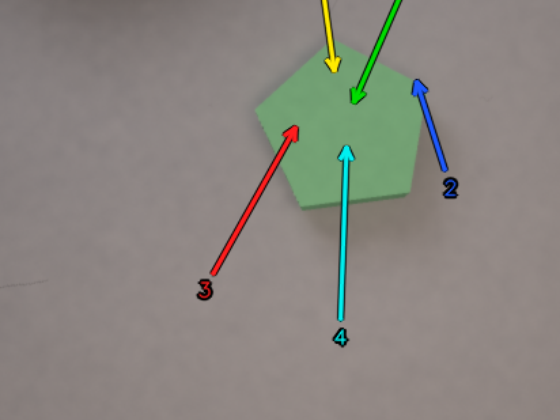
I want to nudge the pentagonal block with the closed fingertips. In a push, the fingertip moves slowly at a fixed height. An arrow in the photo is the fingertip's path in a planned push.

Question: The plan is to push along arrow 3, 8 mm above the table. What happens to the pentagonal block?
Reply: It slides, and turns clockwise by about 25° (seen from above).

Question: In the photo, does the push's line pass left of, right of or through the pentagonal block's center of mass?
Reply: Left of it

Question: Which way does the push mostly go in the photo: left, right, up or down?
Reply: up
